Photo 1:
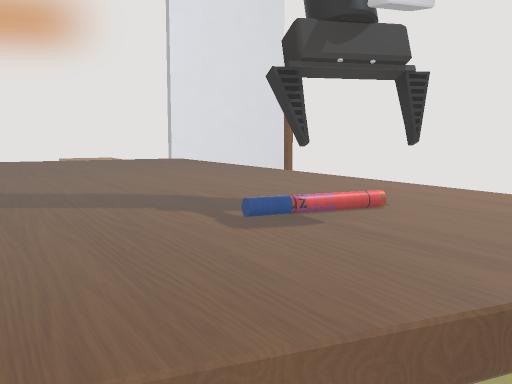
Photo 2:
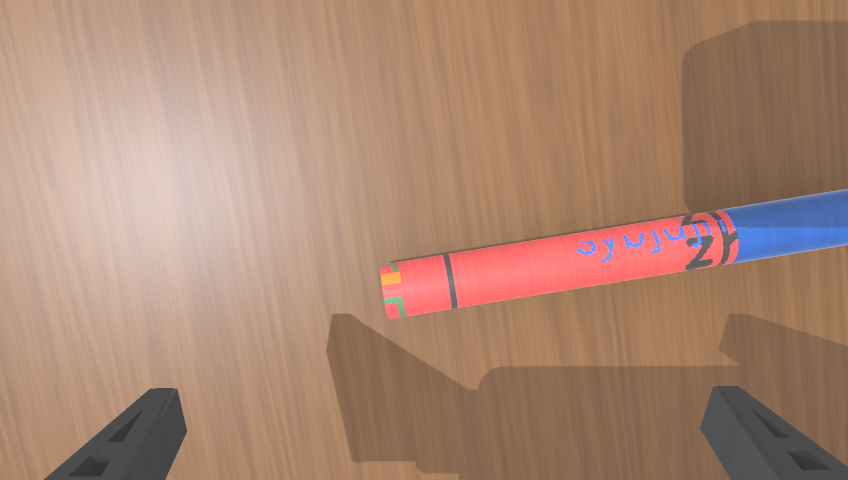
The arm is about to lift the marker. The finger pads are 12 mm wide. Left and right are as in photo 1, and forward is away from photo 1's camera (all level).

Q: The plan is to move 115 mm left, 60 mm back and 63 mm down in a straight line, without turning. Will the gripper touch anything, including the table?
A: Yes
